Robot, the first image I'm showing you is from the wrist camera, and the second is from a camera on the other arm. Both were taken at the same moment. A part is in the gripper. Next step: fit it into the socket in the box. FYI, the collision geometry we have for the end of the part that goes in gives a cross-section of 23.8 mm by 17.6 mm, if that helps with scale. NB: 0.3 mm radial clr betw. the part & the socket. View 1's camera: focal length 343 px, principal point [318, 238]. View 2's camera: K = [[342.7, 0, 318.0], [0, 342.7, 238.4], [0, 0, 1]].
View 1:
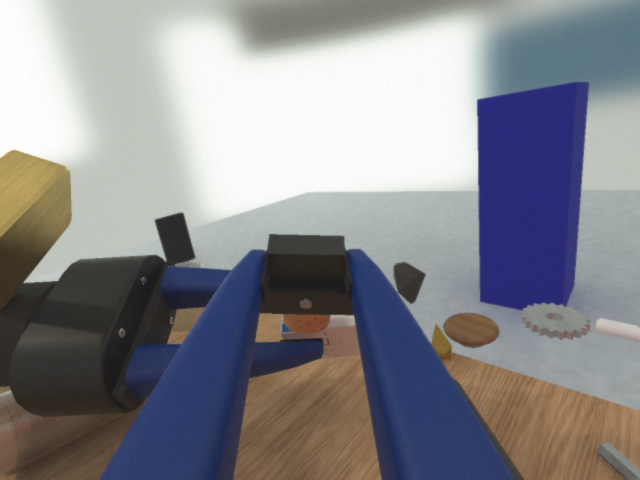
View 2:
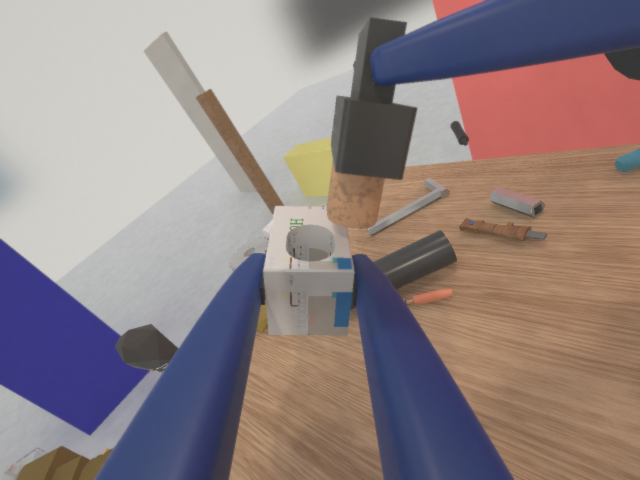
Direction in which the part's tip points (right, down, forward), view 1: [-0.02, 0.65, 0.76]
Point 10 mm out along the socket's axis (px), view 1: [308, 296]
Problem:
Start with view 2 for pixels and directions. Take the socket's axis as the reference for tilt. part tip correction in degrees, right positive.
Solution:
4
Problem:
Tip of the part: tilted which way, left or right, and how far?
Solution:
4° to the left
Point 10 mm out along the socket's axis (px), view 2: [310, 218]
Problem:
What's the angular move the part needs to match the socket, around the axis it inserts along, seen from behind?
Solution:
2 degrees counterclockwise
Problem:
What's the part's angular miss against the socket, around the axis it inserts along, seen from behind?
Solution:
2 degrees clockwise
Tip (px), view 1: [306, 317]
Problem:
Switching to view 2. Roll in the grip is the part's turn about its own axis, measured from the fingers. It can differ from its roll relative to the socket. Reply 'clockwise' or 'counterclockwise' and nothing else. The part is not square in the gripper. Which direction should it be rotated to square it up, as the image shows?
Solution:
counterclockwise
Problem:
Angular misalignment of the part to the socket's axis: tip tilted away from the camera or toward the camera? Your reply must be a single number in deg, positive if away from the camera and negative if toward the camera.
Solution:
-11
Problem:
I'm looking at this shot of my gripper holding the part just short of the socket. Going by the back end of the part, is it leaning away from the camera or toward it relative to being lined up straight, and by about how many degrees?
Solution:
Away from the camera, 11°
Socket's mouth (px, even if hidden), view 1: [311, 306]
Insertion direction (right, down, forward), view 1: [0.16, 0.70, 0.70]
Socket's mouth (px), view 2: [310, 241]
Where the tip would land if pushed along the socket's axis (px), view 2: [348, 242]
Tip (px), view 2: [350, 216]
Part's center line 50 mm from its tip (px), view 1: [306, 257]
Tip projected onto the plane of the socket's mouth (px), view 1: [310, 329]
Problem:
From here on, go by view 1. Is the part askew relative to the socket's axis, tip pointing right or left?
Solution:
Left
